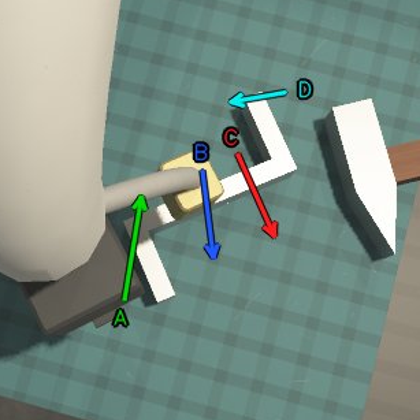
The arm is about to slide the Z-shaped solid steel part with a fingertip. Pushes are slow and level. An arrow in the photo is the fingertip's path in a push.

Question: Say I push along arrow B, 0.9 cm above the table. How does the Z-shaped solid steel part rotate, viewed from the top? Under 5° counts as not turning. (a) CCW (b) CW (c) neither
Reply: c
